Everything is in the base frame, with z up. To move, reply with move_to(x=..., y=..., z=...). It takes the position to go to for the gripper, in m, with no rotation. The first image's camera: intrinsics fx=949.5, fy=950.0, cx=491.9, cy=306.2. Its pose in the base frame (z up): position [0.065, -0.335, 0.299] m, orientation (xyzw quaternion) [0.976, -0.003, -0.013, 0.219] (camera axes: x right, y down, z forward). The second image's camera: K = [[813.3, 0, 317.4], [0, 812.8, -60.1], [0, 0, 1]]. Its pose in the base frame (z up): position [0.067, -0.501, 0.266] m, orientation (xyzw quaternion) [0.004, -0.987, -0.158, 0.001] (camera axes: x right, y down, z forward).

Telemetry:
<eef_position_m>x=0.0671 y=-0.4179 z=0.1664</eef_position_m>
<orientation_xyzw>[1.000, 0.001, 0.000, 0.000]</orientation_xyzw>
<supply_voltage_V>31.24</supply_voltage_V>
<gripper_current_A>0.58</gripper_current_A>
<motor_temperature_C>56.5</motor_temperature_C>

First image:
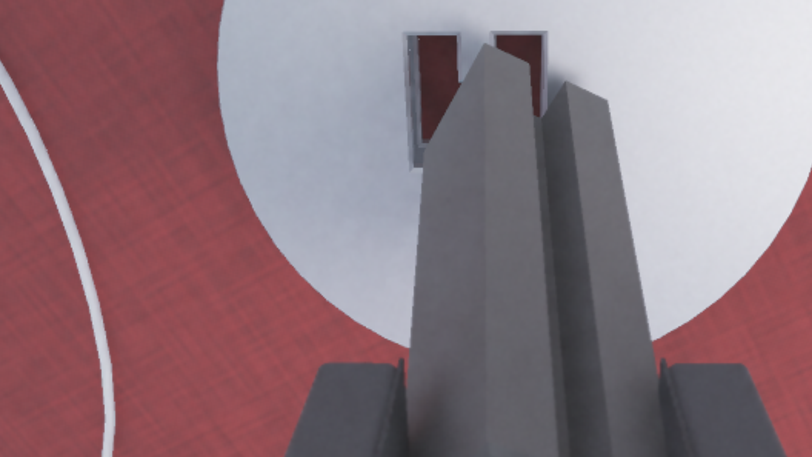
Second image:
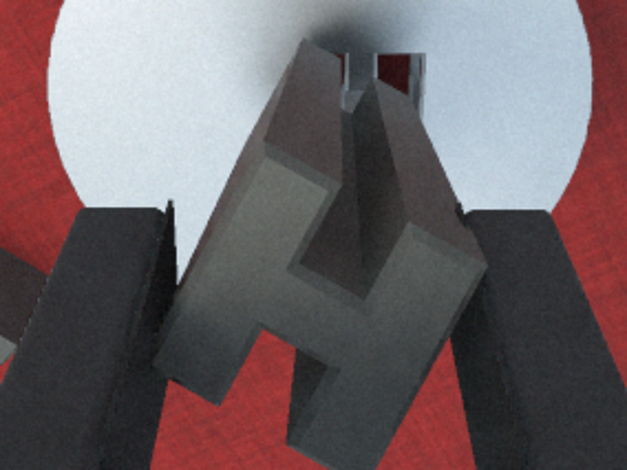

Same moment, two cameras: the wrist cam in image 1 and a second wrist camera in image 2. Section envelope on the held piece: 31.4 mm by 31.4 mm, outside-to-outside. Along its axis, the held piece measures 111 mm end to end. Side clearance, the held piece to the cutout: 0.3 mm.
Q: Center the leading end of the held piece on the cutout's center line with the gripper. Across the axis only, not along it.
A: move_to(x=0.0580, y=-0.4156, z=0.1664)
